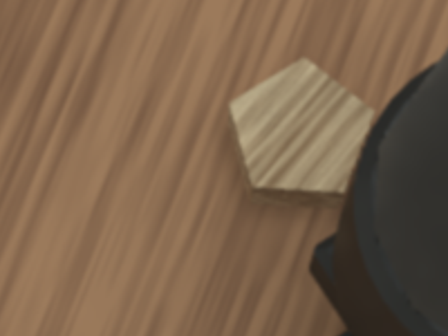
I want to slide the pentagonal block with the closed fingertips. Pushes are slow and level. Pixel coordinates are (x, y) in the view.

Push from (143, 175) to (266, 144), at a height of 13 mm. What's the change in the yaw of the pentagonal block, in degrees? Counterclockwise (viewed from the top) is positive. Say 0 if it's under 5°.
0
